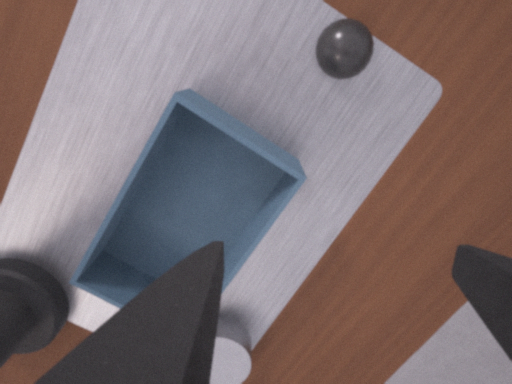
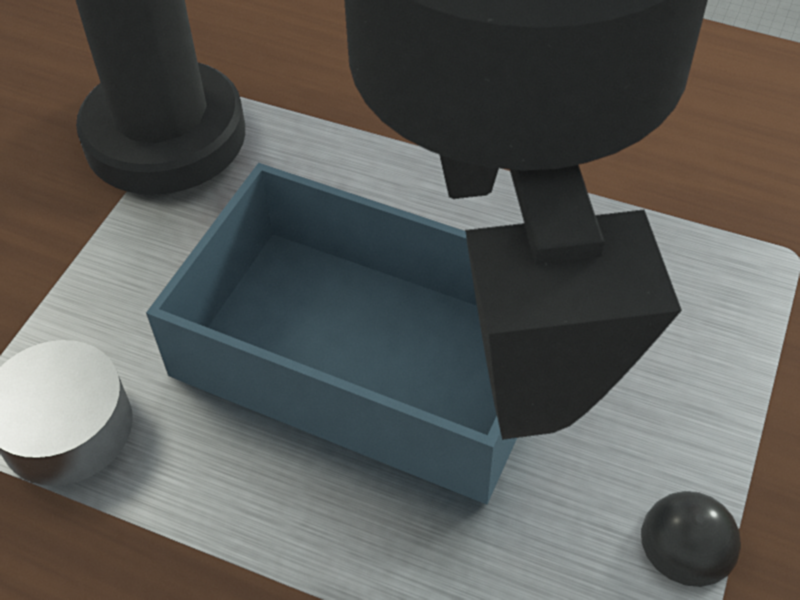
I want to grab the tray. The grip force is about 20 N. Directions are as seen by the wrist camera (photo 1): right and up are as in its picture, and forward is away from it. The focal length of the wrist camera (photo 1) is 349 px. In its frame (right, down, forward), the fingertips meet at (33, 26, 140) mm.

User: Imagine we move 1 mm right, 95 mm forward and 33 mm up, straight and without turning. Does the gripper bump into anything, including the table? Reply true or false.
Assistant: false

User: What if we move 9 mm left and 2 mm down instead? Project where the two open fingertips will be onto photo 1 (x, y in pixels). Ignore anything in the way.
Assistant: (200, 262) and (430, 265)

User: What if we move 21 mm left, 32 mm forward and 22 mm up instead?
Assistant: (187, 200) and (375, 203)
